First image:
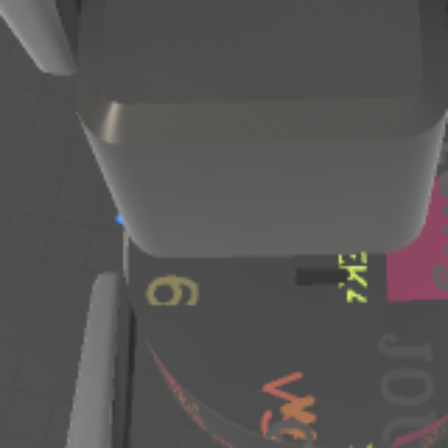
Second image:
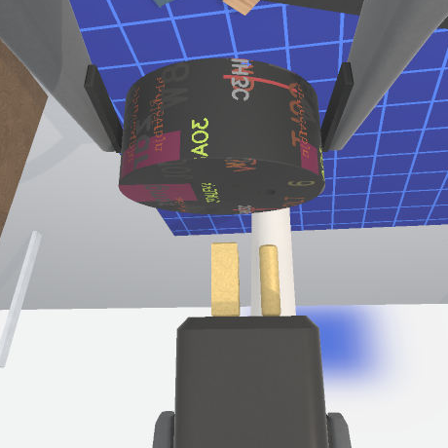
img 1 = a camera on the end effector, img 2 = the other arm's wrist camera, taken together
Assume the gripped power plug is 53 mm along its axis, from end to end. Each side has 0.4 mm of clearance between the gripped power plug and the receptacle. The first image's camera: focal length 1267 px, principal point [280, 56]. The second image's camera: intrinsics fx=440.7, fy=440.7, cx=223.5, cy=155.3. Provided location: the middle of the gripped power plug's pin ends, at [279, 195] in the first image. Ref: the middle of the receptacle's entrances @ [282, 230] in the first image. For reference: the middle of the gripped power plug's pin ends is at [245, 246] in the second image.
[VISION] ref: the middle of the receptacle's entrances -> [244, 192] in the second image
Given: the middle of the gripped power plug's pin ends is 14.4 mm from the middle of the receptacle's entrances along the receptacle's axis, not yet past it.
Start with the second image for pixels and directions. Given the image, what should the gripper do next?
It's lined up and straight, so push it straight in.
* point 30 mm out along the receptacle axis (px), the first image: [276, 143]
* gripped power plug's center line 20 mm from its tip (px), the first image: [274, 130]
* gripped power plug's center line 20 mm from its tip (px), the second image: [247, 328]
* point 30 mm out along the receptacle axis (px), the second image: [246, 309]
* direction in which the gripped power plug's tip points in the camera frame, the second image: [-0.01, -0.94, 0.35]
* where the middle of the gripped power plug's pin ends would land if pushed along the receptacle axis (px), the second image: [244, 192]
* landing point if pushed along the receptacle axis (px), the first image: [282, 233]
